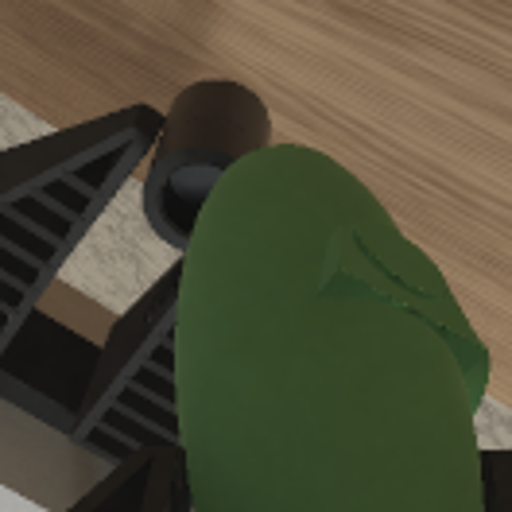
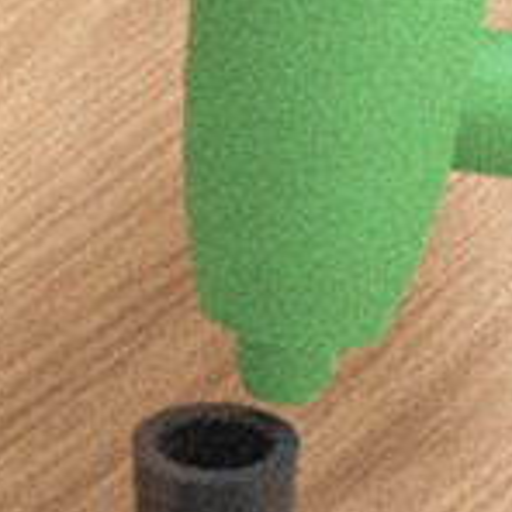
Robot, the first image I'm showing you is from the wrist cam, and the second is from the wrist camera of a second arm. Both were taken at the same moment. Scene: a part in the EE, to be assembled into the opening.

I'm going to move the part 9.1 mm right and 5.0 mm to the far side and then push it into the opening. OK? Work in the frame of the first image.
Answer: Not yet. That move goes the wrong way. Tilt the part's tail end 8° left, pivoting on its tip. Shift the part 9.1 mm left and 5.0 mm to the far side. Then slide it straight in.
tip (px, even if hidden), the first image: (277, 182)
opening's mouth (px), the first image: (201, 202)
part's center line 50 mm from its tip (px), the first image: (326, 430)
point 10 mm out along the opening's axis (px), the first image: (192, 240)
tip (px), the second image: (278, 392)
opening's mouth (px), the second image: (215, 439)
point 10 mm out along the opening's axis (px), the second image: (217, 341)
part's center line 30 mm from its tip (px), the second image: (325, 90)
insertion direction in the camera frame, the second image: [-0.01, 0.95, 0.32]
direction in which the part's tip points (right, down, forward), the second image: [-0.12, 0.96, 0.25]
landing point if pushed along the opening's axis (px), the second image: (278, 399)
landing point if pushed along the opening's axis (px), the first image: (277, 180)

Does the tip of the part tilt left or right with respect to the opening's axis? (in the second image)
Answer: left

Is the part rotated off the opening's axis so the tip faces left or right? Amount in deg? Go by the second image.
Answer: left, 6°
